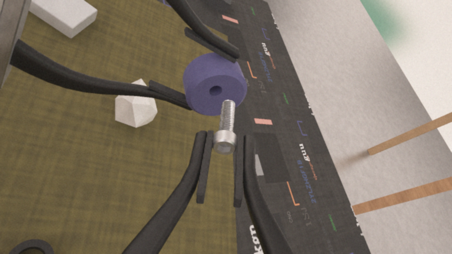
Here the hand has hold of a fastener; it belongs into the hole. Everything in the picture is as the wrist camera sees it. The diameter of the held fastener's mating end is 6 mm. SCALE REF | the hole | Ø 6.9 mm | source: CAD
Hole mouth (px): [215, 90]
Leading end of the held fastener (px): [228, 104]
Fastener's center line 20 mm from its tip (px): [225, 139]
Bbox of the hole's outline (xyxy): [209, 85, 222, 95]
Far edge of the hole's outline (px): [217, 95]
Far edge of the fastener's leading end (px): [229, 109]
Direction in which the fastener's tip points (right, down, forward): [0.07, -0.73, 0.68]

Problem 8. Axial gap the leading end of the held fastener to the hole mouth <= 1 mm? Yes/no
No
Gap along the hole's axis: 21.6 mm
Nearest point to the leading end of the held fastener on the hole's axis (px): [224, 121]
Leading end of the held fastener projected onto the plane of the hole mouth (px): [218, 73]
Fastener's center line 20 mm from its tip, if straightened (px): [240, 139]

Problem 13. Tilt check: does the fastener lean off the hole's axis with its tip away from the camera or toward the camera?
Away

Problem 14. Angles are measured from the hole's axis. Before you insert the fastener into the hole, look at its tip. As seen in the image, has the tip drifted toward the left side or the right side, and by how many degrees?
The right side, 16 degrees

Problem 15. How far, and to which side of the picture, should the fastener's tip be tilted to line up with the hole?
16° to the left

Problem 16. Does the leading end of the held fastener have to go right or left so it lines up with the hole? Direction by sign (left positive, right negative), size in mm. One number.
3.9

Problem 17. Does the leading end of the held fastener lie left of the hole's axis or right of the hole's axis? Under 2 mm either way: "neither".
Right

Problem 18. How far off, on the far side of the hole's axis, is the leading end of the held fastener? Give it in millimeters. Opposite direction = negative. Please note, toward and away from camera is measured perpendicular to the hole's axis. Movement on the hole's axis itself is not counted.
-10.1

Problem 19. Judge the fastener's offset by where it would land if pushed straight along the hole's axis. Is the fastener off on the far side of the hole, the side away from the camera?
No
